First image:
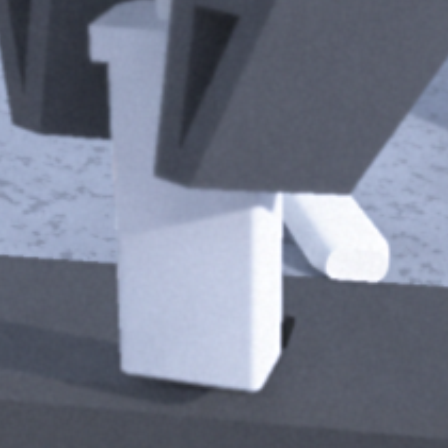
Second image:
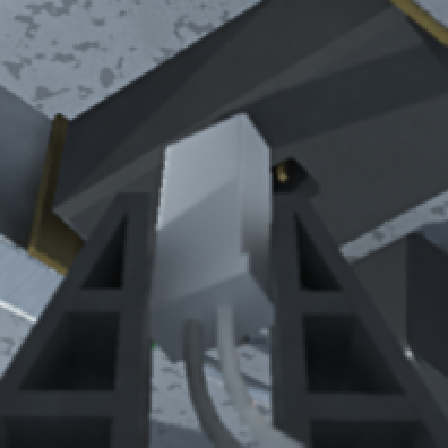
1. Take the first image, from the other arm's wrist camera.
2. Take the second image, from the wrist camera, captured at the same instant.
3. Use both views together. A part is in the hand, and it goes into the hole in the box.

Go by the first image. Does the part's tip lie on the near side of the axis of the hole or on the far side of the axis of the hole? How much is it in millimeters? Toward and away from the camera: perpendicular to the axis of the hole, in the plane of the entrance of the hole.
Near side, 9 mm

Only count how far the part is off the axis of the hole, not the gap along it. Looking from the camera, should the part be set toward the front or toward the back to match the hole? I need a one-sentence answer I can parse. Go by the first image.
It should be set toward the back.

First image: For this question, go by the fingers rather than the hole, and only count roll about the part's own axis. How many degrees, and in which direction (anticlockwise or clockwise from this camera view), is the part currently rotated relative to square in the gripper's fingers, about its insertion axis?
30.3°, anticlockwise

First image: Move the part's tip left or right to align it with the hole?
Right

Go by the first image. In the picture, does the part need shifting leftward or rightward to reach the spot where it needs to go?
It needs shifting rightward.

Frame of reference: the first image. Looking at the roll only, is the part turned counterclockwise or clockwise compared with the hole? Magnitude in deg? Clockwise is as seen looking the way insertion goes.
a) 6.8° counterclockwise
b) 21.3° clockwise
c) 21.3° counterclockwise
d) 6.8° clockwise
d

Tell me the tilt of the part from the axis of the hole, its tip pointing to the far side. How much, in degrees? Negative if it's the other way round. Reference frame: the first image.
3.6

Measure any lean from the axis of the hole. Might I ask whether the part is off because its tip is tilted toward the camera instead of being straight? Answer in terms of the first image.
No

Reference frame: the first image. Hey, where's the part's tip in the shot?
(201, 363)

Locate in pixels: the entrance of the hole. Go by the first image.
(224, 327)

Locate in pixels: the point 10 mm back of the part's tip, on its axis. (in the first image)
(199, 219)

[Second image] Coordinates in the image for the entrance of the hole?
(271, 193)

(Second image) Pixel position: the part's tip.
(218, 148)

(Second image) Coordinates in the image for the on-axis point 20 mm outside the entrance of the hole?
(282, 352)

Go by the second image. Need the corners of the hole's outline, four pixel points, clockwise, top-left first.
(218, 197), (292, 155), (324, 190), (251, 230)

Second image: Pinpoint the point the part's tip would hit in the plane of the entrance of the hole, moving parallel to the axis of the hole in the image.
(218, 138)

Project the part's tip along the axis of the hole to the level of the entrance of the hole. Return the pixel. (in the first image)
(201, 385)
